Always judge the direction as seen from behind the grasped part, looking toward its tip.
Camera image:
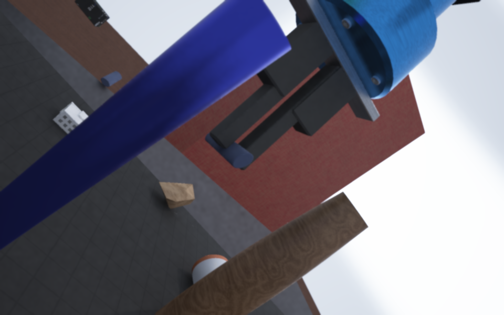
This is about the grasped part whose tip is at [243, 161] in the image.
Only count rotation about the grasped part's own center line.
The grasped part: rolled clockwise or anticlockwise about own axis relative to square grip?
anticlockwise

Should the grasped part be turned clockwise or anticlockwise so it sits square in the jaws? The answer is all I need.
clockwise
